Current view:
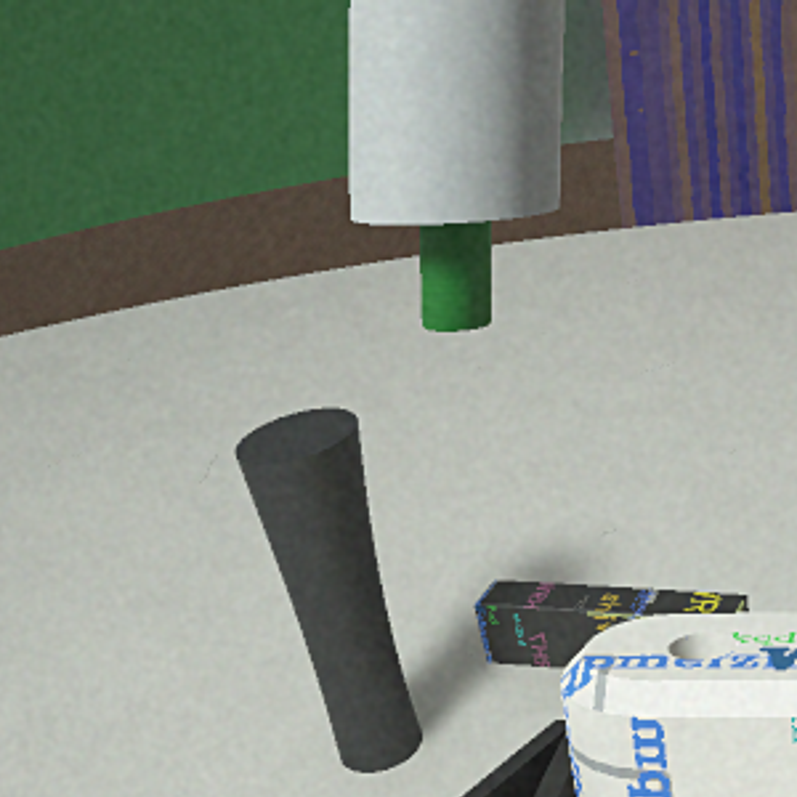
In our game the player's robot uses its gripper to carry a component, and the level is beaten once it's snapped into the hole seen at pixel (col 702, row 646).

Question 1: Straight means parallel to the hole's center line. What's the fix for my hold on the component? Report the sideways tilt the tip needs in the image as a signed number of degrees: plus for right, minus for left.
4°

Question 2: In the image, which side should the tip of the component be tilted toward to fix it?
Right

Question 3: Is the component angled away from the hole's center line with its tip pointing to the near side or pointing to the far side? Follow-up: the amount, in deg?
Far side, 2°

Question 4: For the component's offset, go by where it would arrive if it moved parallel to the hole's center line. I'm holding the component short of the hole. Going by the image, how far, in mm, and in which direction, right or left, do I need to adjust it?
15.8 mm, right

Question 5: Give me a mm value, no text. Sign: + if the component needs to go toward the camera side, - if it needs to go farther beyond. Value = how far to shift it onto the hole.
-4.1

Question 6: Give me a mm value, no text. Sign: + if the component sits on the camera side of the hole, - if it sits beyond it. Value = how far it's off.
4.1
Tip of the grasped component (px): [457, 325]
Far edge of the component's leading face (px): [459, 318]
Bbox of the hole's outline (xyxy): [667, 632, 737, 660]
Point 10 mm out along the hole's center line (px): [693, 524]
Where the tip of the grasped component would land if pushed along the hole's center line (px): [502, 692]
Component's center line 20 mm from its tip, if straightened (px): [437, 32]
